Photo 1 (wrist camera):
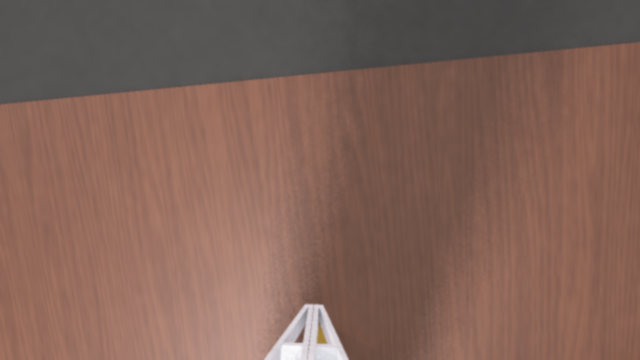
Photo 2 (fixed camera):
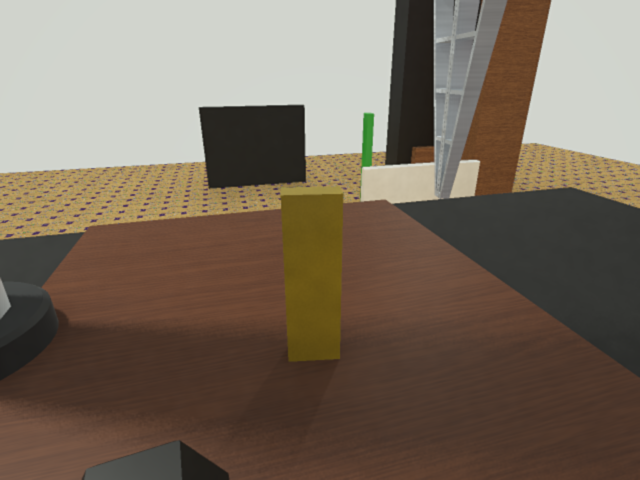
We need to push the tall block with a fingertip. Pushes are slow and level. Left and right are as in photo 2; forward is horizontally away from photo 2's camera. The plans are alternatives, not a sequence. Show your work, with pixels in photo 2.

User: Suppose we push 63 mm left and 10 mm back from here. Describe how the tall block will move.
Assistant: Center of mass: (312, 279)
Path: (441, 196) to (311, 203)
The push is 87 mm up, and the edge of the base is 14 mm past the center of mass.
Tipping takes table friction over about 0.2, and most tables have more.
Answer: It starts to tip over.

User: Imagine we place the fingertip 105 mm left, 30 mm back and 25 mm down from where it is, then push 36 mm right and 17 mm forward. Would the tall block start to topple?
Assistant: Center of mass: (312, 279)
Path: (216, 273) to (299, 255)
The push is 61 mm up, and the edge of the base is 13 mm past the center of mass.
Tipping takes table friction over about 0.2, and most tables have more.
Answer: Yes
